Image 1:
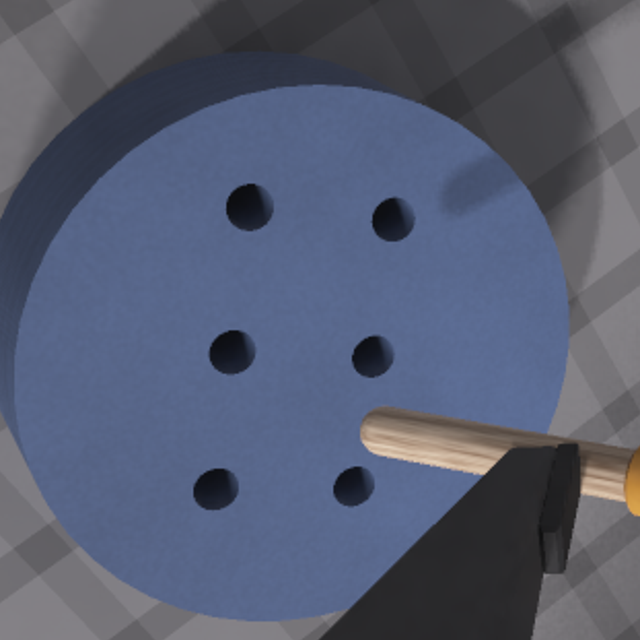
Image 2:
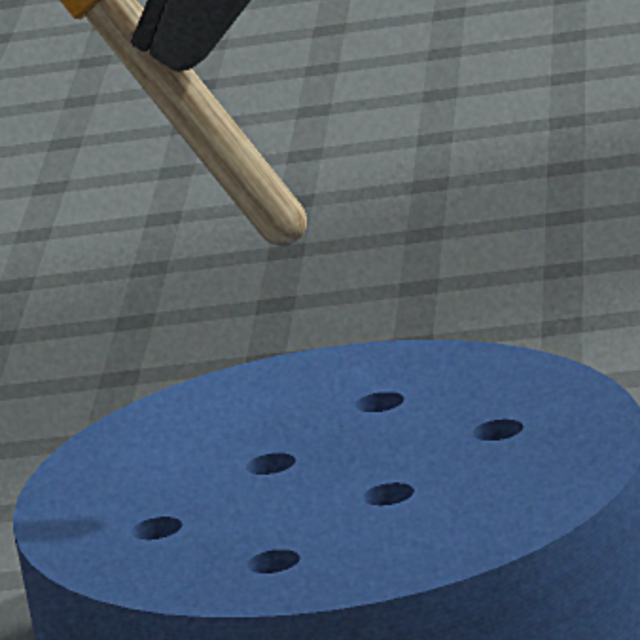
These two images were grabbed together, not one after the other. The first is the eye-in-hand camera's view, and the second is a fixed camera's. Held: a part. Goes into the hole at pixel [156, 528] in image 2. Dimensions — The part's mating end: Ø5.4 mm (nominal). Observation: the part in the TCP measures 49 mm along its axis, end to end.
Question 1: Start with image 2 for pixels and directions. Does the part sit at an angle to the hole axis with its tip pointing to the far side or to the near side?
Near side

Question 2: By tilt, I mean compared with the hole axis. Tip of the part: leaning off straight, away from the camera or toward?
Toward

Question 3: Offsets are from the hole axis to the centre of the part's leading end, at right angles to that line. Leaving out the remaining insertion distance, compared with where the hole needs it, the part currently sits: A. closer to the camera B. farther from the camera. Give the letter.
B

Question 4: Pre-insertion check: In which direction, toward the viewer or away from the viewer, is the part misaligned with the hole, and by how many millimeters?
Away from the viewer, 1.5 mm

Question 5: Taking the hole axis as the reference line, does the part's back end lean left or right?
Left

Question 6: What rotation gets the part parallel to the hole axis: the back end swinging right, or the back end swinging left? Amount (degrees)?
Right, 28°
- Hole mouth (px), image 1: (393, 219)
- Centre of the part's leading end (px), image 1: (364, 427)
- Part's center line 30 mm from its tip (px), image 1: (613, 472)
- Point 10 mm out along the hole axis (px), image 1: (424, 241)
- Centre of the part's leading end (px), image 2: (297, 240)
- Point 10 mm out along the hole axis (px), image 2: (140, 444)
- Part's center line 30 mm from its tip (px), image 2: (120, 20)
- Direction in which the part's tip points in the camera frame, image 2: [0.62, 0.78, -0.09]
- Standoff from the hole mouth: 29.2 mm
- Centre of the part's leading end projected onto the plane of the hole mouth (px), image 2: (341, 490)
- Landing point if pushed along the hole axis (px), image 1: (279, 341)
